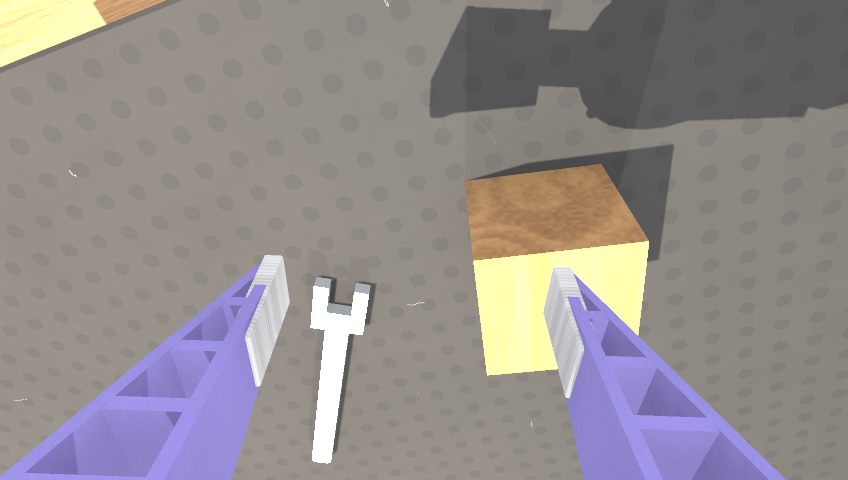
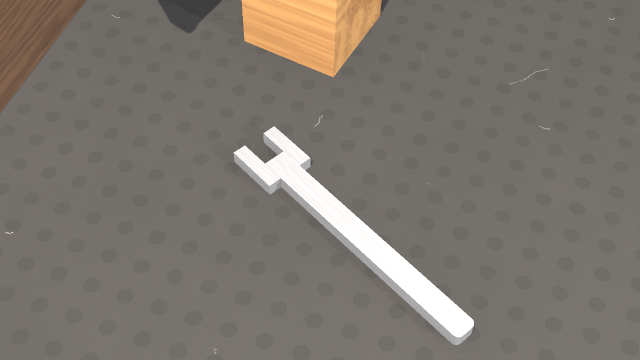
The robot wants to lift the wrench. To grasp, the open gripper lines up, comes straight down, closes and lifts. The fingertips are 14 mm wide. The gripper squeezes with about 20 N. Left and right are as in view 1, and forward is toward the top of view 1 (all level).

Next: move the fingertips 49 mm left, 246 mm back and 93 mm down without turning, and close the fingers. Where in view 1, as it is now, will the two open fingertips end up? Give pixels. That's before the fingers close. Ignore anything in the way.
[302, 471] and [405, 475]

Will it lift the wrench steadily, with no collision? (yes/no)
no

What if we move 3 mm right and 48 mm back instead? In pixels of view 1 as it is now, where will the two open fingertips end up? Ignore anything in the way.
[317, 394] and [536, 402]

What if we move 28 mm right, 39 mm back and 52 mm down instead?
[402, 274] and [580, 281]
